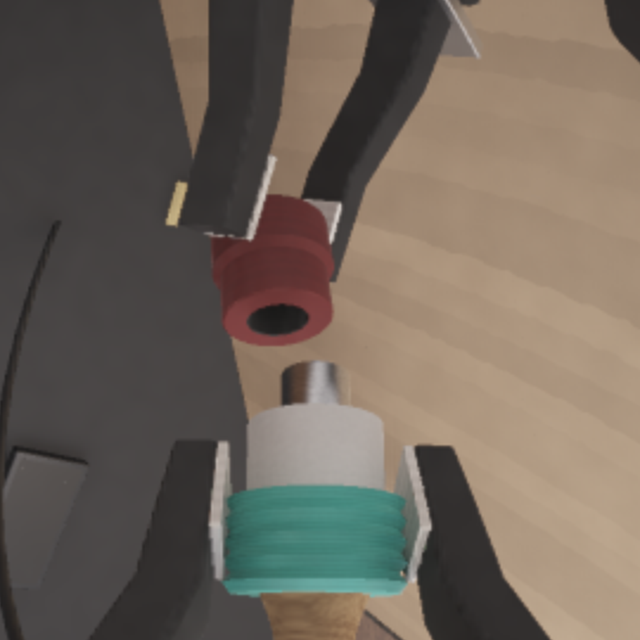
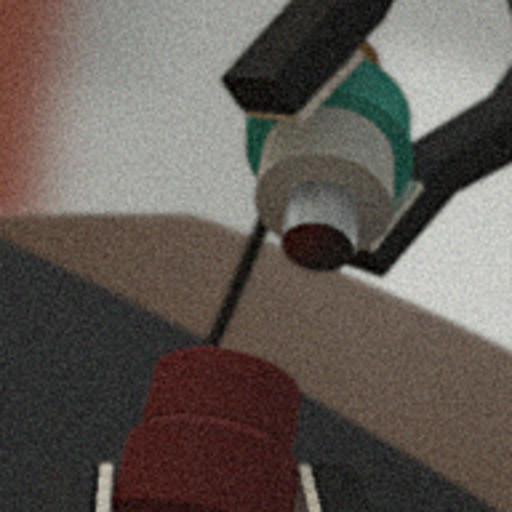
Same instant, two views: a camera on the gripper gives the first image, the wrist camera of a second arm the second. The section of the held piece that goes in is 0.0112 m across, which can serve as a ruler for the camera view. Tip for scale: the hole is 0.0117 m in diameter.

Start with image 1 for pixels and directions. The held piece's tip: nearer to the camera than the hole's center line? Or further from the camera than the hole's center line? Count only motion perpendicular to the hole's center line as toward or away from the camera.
nearer
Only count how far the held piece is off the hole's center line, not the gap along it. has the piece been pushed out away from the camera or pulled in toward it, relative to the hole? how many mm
pulled in toward the camera, 13.5 mm
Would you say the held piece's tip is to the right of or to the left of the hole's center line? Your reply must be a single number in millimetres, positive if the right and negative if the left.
5.5
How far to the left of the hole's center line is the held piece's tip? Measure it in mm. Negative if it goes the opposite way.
-5.5
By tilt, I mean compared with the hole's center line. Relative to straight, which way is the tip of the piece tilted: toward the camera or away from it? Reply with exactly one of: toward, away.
toward
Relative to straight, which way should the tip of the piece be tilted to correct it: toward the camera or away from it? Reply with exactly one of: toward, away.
away
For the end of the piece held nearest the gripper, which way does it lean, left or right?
left
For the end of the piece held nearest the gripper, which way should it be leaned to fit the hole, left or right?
right
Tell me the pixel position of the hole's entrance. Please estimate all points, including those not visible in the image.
(278, 320)
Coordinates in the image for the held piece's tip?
(315, 374)
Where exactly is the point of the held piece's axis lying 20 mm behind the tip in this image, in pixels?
(315, 495)
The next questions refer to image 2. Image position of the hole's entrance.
(227, 382)
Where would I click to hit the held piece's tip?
(317, 248)
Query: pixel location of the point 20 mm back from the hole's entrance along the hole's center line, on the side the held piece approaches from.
(249, 272)
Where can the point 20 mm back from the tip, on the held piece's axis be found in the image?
(327, 162)
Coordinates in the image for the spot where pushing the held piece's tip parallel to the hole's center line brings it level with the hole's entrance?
(301, 360)
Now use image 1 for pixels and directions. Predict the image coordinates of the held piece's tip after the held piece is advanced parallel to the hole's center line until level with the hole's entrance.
(303, 279)
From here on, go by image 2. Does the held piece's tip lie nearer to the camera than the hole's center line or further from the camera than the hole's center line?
nearer
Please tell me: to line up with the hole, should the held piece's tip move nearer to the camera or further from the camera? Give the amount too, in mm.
further, 11.0 mm
